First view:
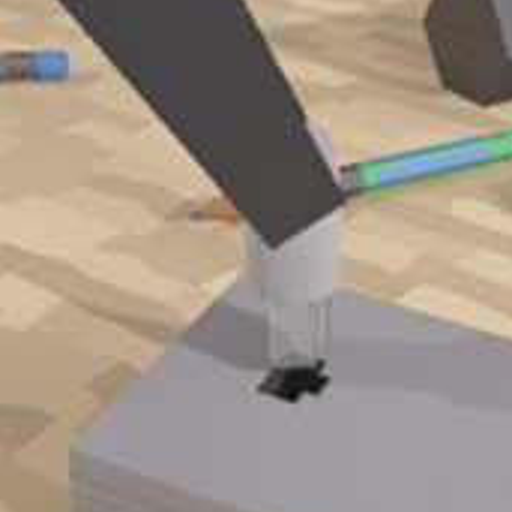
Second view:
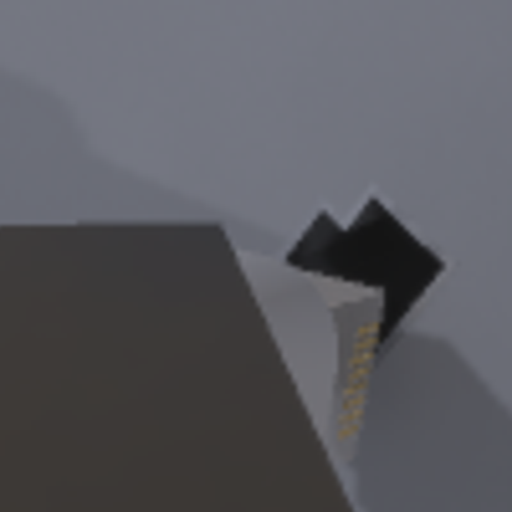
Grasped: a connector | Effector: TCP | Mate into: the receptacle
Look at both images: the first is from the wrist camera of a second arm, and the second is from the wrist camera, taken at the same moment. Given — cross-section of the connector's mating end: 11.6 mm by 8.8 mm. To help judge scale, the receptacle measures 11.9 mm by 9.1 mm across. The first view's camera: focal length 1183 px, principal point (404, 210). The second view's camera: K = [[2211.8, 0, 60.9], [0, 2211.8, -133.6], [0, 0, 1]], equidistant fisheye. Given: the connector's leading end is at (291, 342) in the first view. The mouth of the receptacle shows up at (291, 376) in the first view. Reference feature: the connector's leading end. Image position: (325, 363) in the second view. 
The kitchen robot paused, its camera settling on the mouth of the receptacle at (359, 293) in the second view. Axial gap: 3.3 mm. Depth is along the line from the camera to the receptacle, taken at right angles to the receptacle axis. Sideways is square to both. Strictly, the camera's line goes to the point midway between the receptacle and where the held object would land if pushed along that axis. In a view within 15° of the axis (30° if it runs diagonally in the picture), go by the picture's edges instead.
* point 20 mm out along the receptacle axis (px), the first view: (297, 265)
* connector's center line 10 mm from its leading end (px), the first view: (291, 291)
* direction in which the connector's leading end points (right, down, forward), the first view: [-0.05, 0.81, 0.58]
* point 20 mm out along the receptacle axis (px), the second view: (209, 358)
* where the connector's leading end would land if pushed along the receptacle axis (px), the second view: (348, 352)
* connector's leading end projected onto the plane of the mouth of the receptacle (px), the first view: (290, 359)
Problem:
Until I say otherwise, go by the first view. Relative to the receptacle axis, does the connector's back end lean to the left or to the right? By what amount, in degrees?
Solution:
3 deg left
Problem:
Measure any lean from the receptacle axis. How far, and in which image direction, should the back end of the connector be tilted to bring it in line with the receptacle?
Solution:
3° to the right
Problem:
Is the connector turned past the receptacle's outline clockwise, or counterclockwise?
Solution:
counterclockwise
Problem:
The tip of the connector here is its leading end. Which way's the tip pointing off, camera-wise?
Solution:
Away from the camera.
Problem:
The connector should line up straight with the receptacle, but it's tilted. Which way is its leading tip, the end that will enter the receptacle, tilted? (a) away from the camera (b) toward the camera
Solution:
a
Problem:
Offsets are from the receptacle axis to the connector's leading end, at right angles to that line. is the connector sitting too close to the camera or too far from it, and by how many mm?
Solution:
too far from the camera, 4.2 mm
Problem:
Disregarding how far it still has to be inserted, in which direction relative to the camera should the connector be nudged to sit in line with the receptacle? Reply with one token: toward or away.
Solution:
toward
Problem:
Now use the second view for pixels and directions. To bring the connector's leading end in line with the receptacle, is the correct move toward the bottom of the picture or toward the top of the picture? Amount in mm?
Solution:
3.3 mm up
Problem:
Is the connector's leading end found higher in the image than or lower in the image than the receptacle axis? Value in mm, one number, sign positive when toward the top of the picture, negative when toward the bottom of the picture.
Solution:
-3.3
